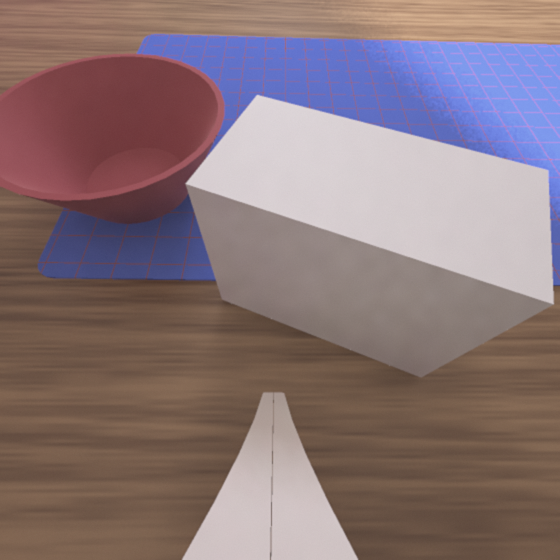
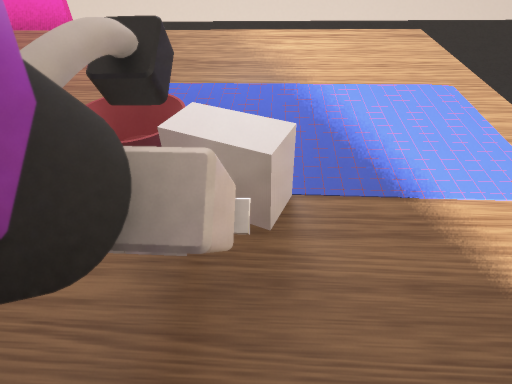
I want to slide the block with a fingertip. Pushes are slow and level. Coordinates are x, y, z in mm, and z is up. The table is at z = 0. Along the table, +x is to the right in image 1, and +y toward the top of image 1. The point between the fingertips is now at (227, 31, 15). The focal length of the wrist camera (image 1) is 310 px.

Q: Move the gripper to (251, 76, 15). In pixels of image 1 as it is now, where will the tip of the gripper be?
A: (326, 296)

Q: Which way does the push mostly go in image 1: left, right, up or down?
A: up

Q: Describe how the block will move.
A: It slides along with almost no turn.
